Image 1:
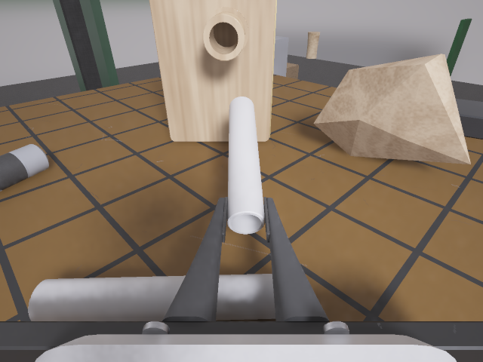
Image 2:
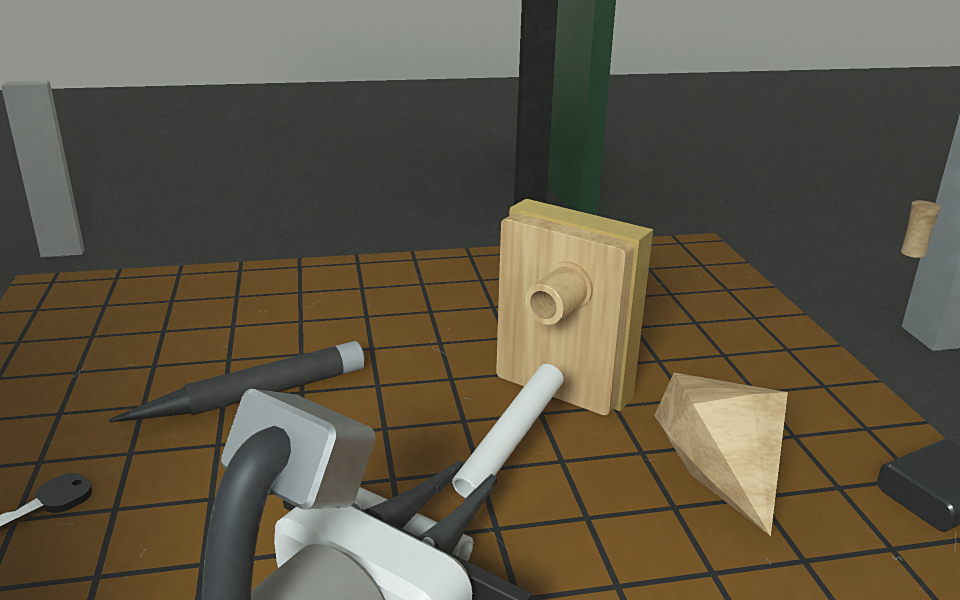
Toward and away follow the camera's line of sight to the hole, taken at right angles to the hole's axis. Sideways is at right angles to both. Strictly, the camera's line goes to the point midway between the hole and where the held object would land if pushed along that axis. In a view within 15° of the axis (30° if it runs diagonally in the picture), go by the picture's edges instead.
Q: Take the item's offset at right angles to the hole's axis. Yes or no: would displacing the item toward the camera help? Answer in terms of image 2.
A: Yes

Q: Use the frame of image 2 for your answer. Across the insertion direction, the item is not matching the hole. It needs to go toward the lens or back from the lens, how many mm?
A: Toward the lens, 20 mm.

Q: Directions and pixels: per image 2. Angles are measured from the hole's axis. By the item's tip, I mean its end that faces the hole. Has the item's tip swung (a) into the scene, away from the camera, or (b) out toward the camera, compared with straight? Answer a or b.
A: b

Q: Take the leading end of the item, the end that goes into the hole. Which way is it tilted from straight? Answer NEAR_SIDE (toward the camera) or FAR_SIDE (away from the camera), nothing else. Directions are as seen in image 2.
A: NEAR_SIDE

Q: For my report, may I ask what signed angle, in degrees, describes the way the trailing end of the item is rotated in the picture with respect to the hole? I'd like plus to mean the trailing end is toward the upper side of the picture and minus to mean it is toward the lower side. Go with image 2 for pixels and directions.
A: -9°

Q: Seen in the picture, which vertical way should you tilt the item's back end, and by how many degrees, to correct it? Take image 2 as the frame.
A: Up, 9°

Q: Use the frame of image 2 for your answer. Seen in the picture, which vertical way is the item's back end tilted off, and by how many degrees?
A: Down, 9°

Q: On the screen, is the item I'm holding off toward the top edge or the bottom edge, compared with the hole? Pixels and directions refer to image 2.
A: bottom

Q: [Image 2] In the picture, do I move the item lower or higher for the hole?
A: Move it higher in the picture.
